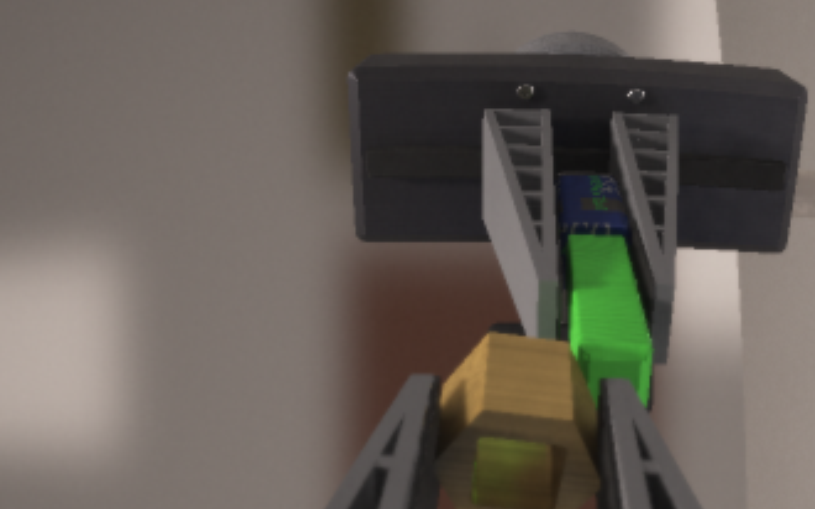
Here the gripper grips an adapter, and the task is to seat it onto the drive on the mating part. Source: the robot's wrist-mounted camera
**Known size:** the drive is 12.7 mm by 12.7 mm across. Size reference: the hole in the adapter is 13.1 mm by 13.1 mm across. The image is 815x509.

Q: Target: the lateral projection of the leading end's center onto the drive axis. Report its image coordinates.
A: (614, 385)
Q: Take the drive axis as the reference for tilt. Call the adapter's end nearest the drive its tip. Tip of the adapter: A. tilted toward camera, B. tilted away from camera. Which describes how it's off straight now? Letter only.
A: A
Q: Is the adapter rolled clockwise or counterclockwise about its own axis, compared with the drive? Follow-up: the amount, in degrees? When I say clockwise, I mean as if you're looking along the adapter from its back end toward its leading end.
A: clockwise, 7 degrees
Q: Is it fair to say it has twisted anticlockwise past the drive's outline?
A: No
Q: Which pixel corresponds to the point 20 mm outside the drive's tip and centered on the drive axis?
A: (624, 449)
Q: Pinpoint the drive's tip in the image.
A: (614, 383)
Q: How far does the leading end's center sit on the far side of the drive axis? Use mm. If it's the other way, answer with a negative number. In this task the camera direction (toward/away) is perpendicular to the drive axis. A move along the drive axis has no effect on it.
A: 0.4
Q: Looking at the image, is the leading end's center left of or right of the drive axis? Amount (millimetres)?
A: left, 16.0 mm
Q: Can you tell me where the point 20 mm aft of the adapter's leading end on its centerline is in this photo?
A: (517, 466)
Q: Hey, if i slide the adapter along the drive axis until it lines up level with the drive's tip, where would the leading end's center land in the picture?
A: (519, 390)
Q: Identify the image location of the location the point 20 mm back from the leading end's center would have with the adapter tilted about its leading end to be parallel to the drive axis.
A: (517, 460)
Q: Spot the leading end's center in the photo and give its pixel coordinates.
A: (519, 393)
